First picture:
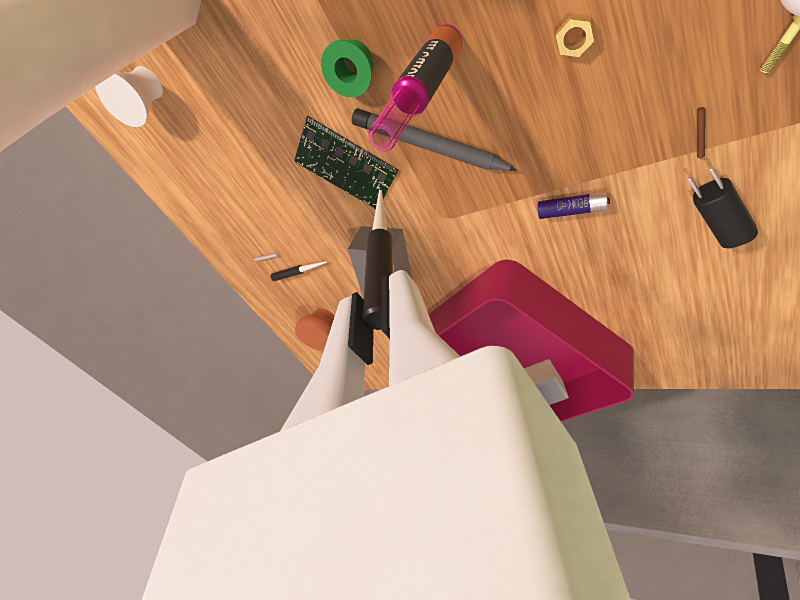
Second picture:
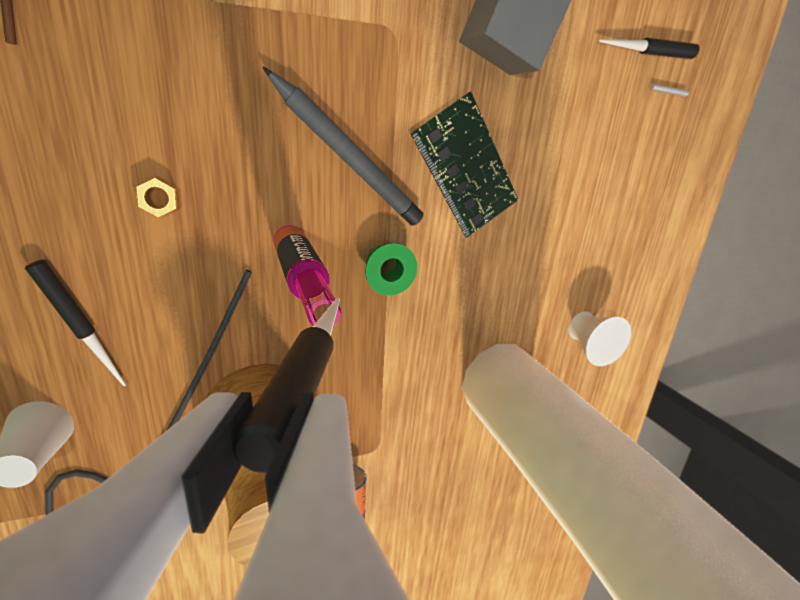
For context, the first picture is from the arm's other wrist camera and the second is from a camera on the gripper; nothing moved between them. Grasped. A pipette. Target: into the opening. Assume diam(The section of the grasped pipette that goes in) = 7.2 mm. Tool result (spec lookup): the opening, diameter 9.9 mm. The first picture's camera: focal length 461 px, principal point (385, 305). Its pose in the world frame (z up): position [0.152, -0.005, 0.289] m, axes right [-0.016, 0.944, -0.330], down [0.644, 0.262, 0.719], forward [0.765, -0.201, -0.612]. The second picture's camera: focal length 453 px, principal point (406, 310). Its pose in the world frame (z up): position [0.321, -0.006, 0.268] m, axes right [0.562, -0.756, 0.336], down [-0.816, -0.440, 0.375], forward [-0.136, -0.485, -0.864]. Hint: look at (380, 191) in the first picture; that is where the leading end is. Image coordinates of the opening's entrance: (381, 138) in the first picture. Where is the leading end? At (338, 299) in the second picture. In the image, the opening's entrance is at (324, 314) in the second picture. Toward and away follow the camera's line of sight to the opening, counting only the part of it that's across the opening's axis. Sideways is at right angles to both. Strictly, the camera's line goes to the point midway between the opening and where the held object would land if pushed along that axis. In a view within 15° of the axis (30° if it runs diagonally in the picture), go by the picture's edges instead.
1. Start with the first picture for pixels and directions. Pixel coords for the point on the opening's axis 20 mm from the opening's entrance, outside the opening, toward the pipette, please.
(367, 159)

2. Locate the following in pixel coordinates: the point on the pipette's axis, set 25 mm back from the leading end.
(380, 218)

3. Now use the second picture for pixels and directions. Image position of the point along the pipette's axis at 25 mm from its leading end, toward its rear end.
(325, 323)

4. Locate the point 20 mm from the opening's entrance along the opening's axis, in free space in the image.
(334, 334)

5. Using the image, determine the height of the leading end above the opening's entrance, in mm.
23.3

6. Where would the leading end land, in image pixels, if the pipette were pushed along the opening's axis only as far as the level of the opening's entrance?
(326, 279)

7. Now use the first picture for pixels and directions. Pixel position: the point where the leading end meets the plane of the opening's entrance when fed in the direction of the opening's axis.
(395, 165)

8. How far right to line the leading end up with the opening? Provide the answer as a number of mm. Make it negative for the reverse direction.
-13.3

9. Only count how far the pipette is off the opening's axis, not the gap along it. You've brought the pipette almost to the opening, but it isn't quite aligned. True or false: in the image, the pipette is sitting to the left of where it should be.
False

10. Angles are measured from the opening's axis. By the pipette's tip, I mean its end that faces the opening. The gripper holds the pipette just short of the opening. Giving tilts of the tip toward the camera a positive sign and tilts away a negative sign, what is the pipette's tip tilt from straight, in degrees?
-17°

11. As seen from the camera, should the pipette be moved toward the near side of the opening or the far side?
near
